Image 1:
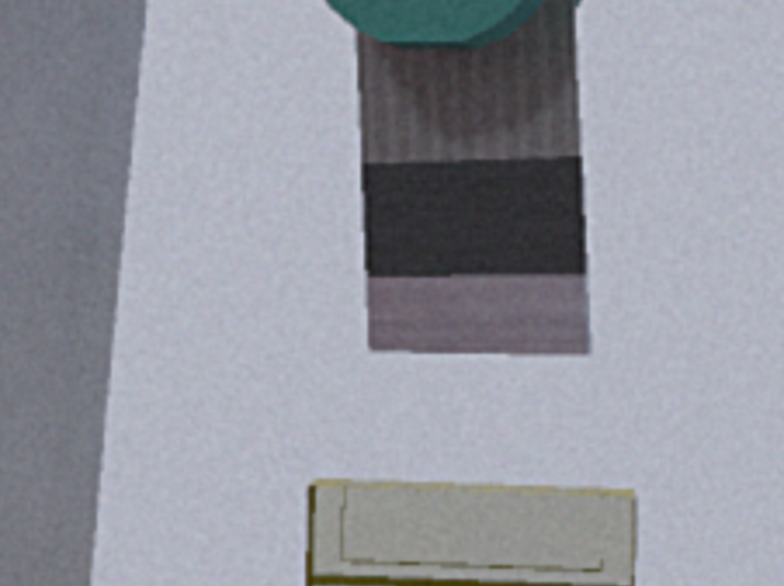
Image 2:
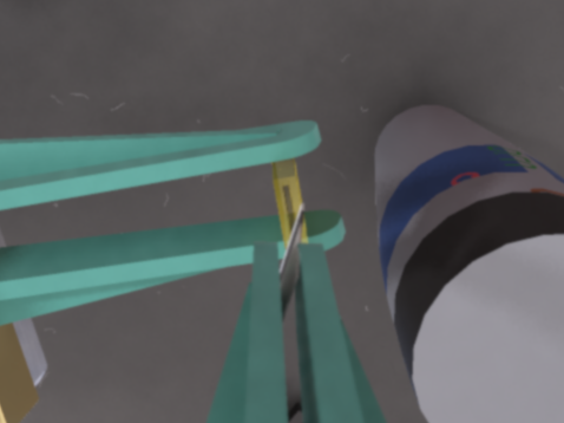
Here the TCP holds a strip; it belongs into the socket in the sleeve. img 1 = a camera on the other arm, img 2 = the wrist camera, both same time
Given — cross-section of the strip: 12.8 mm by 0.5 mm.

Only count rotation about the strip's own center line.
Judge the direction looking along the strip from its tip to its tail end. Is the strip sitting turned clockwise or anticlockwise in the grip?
Anticlockwise

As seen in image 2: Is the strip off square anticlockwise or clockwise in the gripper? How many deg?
Clockwise, 15 degrees

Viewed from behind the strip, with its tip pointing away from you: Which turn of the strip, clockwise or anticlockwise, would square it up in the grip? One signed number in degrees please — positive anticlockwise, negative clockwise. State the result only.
15

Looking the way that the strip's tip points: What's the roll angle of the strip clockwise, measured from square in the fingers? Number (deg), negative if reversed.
15
